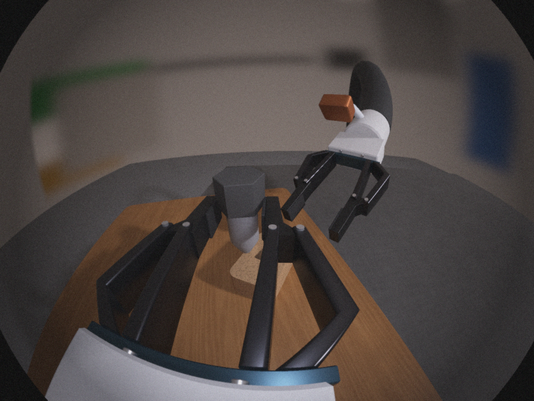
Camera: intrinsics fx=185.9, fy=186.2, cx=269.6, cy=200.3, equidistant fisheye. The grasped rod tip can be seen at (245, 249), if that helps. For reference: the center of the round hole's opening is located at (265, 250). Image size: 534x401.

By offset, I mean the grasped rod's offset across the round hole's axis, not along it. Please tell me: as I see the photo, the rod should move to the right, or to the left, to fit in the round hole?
To the right
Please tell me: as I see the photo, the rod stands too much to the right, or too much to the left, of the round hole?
Too much to the left
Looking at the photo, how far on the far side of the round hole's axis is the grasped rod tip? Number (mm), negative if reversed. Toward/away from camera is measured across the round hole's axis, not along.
-10.7
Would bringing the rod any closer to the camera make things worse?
Yes
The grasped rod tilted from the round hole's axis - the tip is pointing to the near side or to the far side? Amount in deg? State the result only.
Far side, 7°
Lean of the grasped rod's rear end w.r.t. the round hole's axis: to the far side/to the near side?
Near side
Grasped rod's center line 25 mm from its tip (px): (243, 229)
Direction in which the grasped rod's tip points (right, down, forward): [0.00, 0.85, 0.53]
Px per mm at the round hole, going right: 1.0
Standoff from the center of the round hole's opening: 13.1 mm
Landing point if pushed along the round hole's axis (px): (247, 259)
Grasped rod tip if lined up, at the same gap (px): (264, 241)
